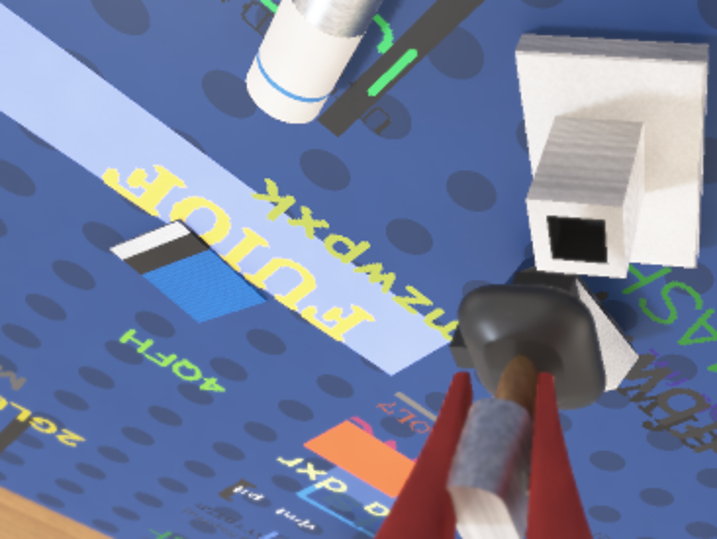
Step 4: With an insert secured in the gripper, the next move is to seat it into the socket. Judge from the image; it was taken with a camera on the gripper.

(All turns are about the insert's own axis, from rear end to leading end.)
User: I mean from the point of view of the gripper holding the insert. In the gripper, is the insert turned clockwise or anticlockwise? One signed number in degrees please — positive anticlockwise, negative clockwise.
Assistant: 9

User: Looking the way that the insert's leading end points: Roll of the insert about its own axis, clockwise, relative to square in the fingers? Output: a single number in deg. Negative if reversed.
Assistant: -9
